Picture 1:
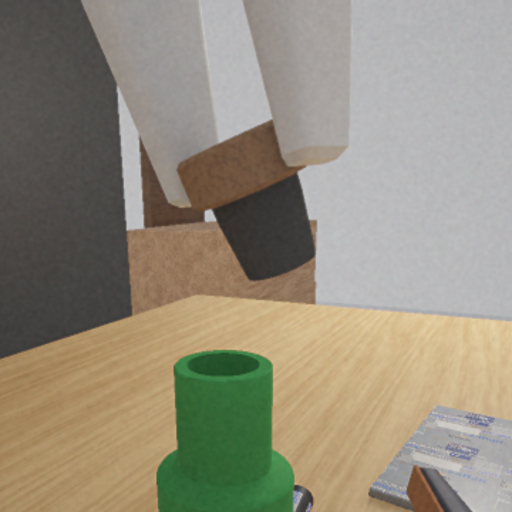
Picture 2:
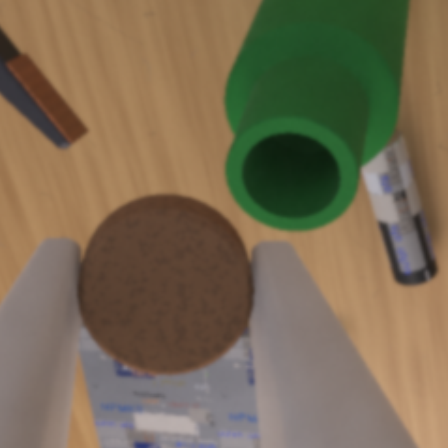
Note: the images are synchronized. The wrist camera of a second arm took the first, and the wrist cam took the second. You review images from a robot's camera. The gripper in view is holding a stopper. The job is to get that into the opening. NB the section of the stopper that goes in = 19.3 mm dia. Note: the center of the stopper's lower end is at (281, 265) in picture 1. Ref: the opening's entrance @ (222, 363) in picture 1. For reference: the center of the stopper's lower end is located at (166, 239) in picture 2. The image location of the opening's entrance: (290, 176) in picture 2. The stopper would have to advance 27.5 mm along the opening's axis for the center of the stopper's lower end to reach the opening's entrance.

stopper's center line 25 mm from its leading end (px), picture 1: (240, 157)
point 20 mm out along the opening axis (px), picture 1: (221, 289)
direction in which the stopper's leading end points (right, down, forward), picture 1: [0.39, 0.87, 0.29]
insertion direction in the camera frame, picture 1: [0.03, 0.96, 0.28]
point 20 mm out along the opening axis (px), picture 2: (275, 231)
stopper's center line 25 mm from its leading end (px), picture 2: (165, 287)
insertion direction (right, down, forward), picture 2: [0.25, -0.55, 0.79]
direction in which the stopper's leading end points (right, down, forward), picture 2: [0.03, -0.30, 0.95]
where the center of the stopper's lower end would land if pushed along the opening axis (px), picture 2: (198, 165)
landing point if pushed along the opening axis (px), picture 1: (279, 380)
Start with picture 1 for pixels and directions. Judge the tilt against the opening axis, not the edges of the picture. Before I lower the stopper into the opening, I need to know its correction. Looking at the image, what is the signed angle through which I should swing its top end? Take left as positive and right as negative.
-21°
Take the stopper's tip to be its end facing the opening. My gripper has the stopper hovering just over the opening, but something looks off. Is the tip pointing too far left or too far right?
Too far right.
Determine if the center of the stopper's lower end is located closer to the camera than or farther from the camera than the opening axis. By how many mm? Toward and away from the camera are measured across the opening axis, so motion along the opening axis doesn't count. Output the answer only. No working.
closer, 12.1 mm
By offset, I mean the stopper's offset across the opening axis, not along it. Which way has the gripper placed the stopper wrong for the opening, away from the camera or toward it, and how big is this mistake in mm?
Toward the camera, 12.1 mm.
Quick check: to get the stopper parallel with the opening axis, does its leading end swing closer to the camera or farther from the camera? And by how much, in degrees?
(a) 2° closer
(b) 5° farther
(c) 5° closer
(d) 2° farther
c
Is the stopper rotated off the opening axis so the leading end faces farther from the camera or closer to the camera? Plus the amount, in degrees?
farther, 5°
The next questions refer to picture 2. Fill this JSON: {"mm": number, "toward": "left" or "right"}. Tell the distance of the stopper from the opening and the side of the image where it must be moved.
{"mm": 18.2, "toward": "right"}
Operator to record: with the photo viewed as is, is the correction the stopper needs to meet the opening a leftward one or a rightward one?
Rightward
